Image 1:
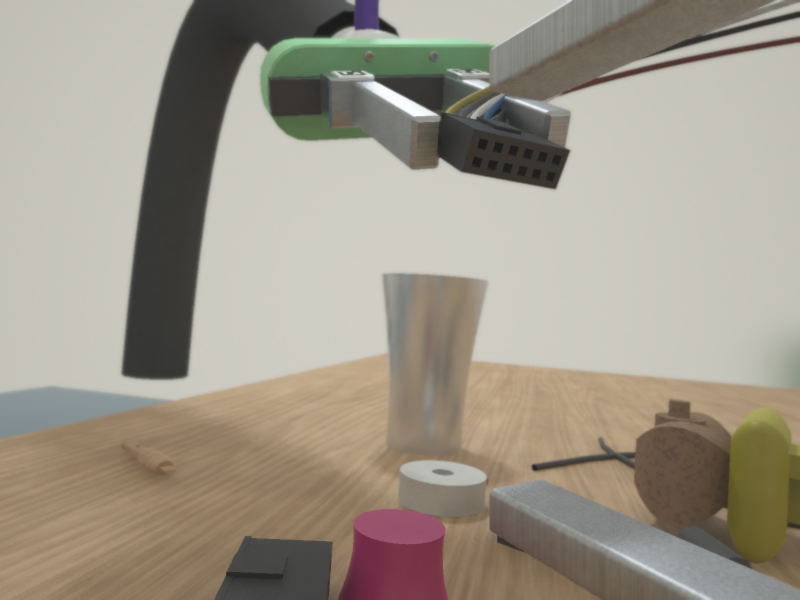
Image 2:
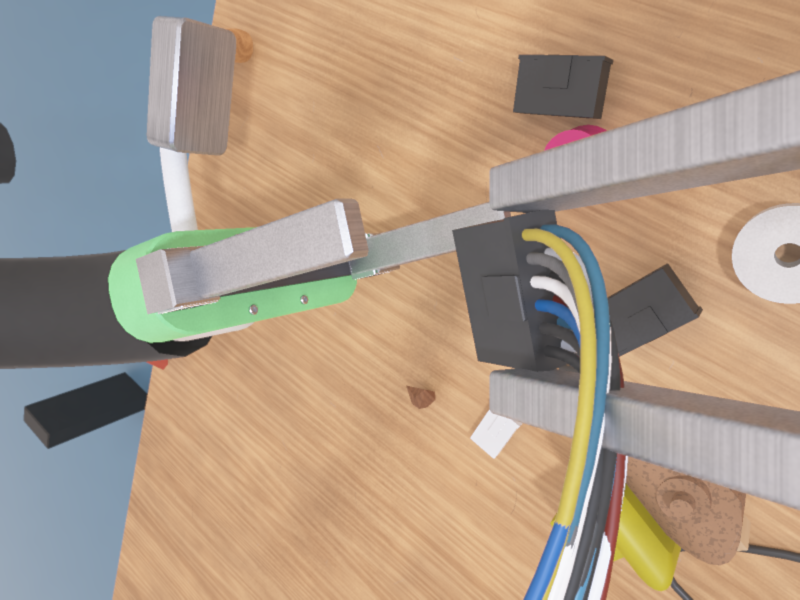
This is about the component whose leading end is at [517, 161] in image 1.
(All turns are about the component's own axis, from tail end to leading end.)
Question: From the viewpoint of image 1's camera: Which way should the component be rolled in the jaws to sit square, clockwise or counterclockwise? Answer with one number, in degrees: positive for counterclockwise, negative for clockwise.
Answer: 13
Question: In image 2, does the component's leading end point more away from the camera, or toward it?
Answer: Away
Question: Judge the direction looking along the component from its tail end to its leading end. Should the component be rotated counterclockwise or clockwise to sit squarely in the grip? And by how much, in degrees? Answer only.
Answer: Clockwise, 13 degrees
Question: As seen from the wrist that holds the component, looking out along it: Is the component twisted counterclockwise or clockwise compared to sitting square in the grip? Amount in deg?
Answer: Counterclockwise, 13 degrees
